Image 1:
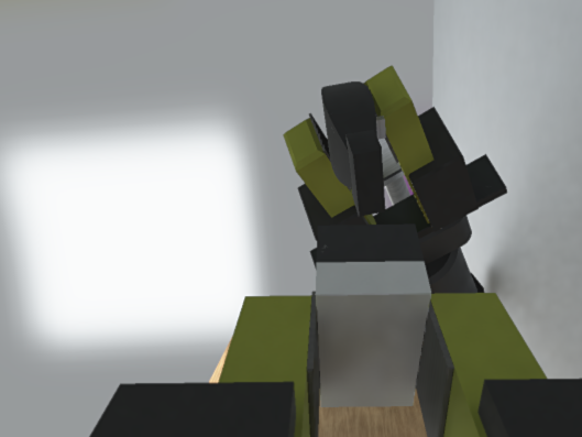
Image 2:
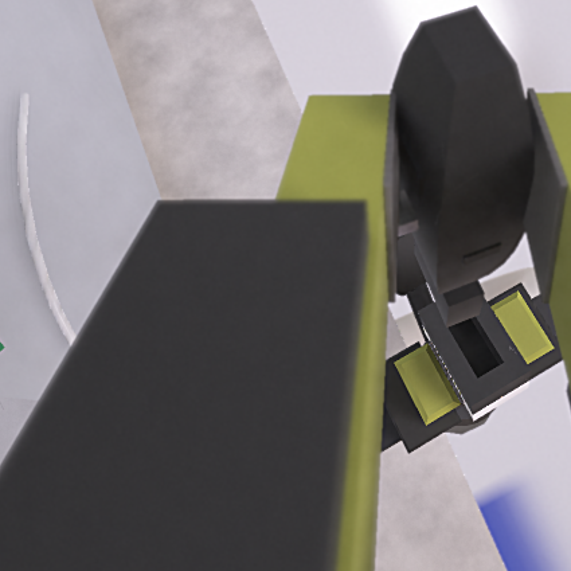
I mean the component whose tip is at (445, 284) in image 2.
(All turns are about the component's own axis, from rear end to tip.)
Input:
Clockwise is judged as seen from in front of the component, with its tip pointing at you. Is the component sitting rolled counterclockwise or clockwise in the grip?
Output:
clockwise
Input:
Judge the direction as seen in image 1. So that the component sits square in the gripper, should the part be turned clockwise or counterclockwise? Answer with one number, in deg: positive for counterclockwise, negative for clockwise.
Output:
+22
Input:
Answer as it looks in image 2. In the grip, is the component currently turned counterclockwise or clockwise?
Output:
counterclockwise
